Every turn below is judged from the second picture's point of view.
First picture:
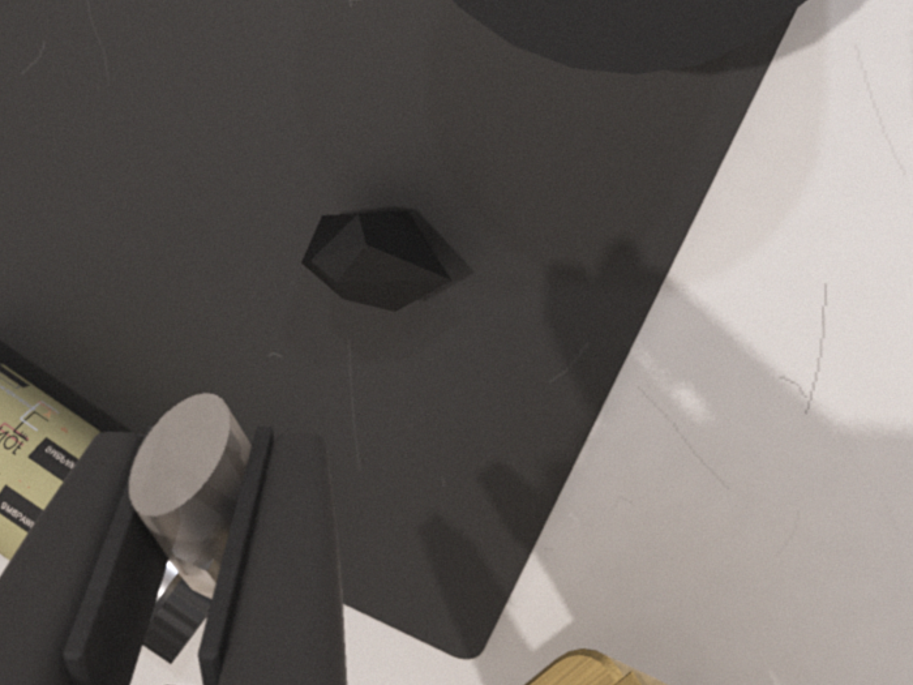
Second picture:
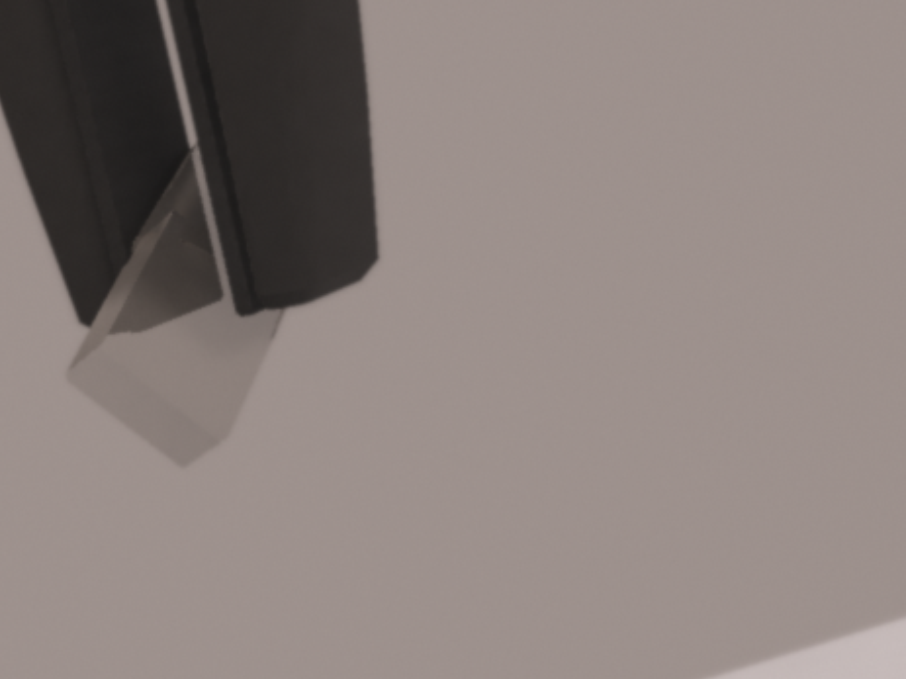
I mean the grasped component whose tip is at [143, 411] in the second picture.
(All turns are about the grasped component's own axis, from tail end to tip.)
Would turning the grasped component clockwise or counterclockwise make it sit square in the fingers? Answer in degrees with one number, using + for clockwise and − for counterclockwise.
25
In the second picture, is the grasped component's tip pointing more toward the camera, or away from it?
toward
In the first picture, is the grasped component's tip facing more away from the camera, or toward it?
away
